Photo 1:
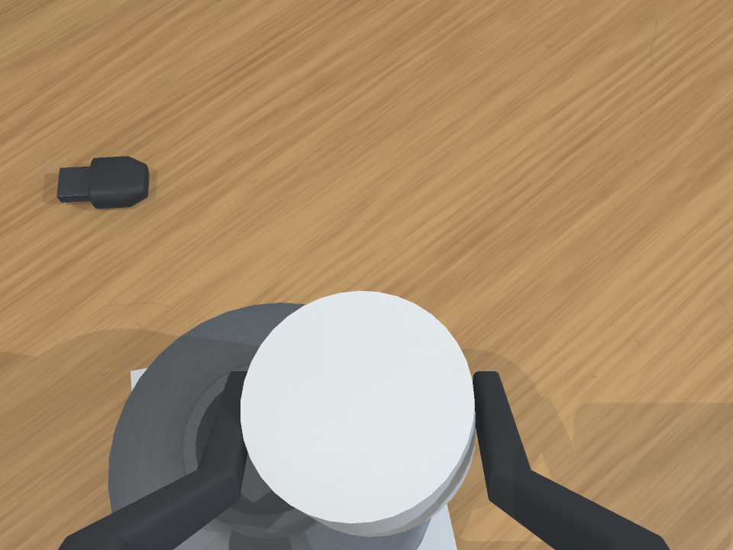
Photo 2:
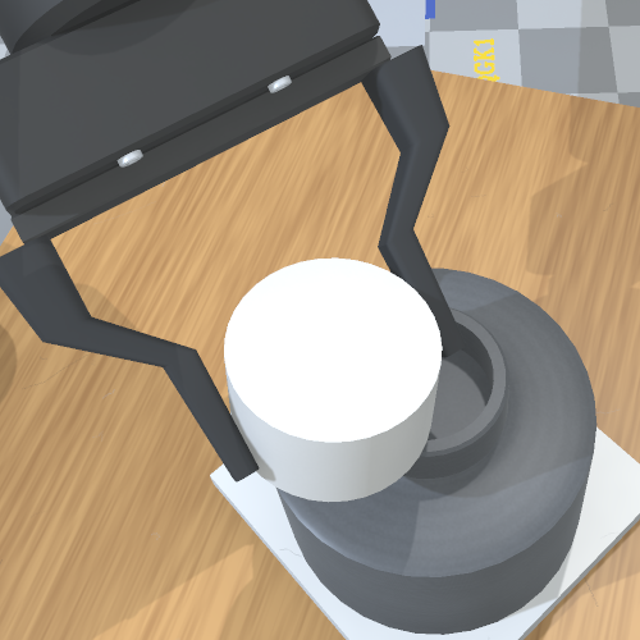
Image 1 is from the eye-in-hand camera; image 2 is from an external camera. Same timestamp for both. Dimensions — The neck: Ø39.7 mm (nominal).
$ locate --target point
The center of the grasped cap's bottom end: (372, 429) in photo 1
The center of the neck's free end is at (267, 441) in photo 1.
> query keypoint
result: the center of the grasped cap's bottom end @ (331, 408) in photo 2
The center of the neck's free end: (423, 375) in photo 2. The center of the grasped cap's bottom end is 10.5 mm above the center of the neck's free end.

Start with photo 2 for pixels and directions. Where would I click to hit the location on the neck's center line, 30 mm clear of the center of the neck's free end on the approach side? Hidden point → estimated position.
(418, 308)
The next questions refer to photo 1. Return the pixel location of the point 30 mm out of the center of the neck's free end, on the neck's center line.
(249, 409)
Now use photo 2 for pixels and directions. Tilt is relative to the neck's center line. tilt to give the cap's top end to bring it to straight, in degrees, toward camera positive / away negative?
+4°
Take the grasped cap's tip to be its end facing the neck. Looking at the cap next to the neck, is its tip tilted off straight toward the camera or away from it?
Its tip is tilted off toward the camera.
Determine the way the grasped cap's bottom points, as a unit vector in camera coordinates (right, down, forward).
[-0.02, 0.67, 0.74]
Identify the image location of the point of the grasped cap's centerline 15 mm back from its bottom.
(332, 371)
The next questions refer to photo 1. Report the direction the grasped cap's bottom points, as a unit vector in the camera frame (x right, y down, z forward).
[0.14, 0.39, 0.91]
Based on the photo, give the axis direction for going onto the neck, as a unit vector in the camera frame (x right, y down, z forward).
[0.00, 0.40, 0.92]
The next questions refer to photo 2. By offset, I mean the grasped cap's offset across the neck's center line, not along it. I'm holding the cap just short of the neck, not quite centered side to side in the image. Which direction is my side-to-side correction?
Rightward.
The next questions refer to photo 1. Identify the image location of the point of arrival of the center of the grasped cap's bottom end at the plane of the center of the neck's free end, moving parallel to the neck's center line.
(372, 440)
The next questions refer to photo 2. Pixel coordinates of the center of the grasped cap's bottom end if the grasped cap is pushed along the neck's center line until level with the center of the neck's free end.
(336, 428)
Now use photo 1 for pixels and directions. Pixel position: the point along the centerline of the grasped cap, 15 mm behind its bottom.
(362, 413)
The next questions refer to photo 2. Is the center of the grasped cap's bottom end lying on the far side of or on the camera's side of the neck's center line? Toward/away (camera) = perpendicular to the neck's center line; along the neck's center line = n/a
Camera's side
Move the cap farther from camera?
Yes
